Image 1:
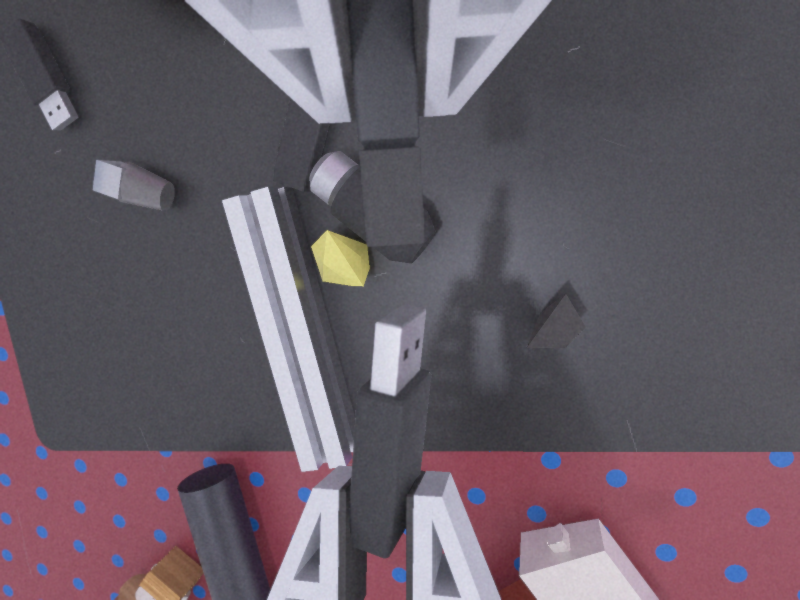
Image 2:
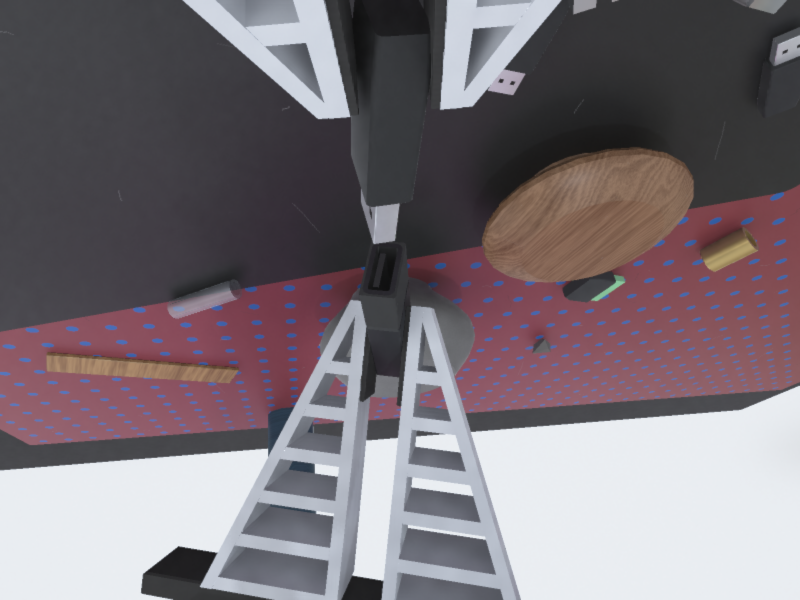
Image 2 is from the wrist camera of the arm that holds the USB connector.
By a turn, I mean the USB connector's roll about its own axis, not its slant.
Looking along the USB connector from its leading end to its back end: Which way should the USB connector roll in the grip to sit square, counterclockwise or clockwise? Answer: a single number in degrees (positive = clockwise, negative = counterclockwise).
-12
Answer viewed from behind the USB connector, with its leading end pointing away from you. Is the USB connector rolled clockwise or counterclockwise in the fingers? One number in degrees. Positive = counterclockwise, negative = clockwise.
12
